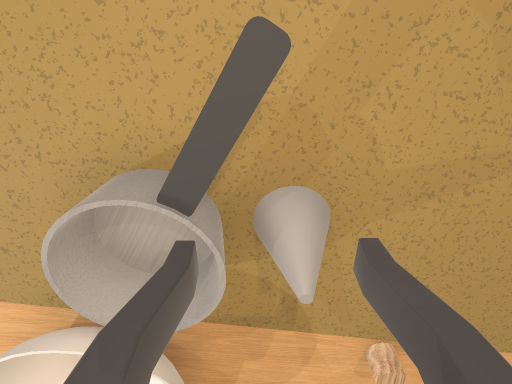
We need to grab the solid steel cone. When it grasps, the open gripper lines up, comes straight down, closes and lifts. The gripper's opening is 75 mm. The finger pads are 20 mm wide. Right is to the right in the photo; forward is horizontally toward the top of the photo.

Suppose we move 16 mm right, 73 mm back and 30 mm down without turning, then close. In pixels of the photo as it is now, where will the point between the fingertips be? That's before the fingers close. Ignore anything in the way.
[294, 309]

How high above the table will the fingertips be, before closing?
57 mm

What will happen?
The fingers miss it, and close on air.

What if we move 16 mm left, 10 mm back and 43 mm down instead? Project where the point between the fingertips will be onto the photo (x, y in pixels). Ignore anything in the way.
[244, 221]

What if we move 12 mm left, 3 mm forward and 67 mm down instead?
[251, 184]
